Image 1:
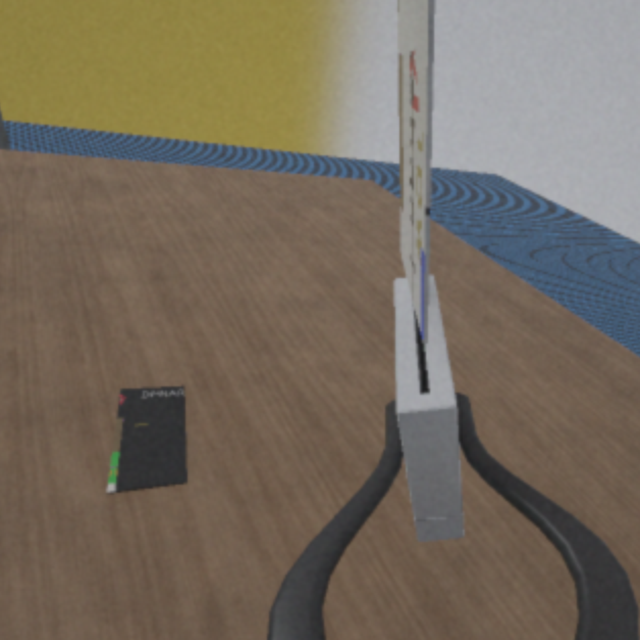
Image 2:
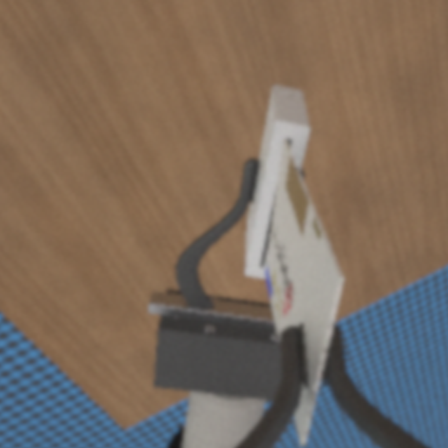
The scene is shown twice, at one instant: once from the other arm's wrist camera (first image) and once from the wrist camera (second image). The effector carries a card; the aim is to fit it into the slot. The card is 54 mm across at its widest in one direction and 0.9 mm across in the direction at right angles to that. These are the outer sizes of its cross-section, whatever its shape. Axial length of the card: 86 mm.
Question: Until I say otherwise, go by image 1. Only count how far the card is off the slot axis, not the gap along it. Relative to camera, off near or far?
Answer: Far
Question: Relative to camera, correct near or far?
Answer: Near
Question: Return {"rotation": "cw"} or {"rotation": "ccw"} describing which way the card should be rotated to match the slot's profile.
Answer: {"rotation": "cw"}
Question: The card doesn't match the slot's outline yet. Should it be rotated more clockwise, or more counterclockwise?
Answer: It should be rotated more clockwise.
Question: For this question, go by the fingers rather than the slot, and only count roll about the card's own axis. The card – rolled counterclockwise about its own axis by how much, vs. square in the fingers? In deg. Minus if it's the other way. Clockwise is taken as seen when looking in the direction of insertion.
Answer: -13.7
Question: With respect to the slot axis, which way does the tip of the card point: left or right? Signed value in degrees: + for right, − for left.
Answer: -6.0
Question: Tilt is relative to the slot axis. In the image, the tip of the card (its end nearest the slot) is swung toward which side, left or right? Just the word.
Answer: left
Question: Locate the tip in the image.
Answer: (411, 291)
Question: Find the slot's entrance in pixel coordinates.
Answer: (418, 328)
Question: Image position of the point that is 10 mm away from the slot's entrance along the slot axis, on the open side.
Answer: (415, 292)
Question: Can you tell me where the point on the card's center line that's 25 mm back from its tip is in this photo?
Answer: (411, 185)
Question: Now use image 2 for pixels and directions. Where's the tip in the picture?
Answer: (274, 211)
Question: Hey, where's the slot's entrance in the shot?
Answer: (274, 208)
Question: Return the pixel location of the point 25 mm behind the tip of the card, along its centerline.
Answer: (284, 245)
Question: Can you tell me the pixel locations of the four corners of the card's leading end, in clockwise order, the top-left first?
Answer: (282, 142), (285, 142), (267, 270), (265, 270)
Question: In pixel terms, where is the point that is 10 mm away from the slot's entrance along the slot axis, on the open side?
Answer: (275, 220)
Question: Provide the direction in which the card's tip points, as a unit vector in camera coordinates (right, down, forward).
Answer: [-0.17, -0.59, 0.79]
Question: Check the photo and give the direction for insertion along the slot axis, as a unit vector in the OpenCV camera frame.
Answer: [-0.06, -0.61, 0.79]
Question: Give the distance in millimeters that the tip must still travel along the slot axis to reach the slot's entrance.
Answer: 8.9 mm
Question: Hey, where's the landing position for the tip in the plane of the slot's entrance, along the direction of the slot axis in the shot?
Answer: (274, 200)
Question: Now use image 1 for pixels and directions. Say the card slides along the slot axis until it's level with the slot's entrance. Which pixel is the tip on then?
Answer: (415, 322)
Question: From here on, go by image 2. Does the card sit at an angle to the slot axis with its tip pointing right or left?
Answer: left
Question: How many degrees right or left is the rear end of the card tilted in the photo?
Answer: 6.3° right.
